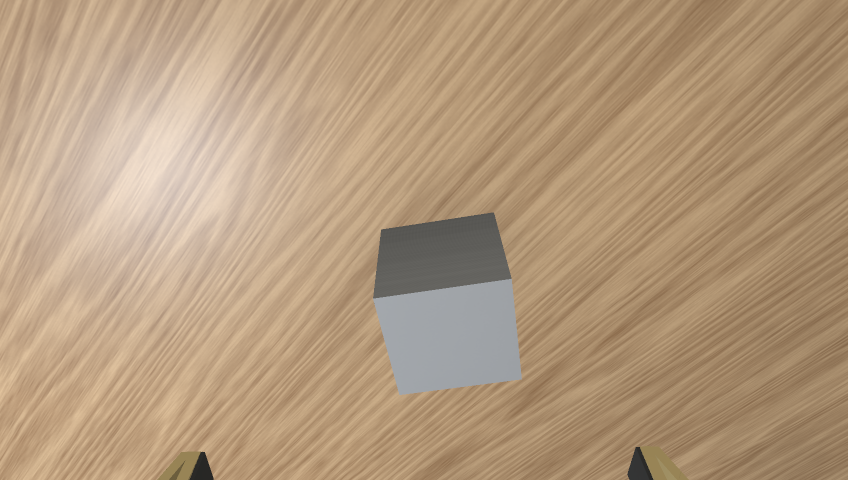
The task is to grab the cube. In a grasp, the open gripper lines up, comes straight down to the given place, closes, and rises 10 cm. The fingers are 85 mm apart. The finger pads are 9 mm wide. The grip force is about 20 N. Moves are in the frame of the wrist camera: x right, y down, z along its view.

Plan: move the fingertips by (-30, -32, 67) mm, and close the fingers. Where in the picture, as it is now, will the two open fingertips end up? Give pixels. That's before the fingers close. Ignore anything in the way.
(201, 280) and (459, 278)

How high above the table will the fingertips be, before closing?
8 mm

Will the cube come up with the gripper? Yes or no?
No
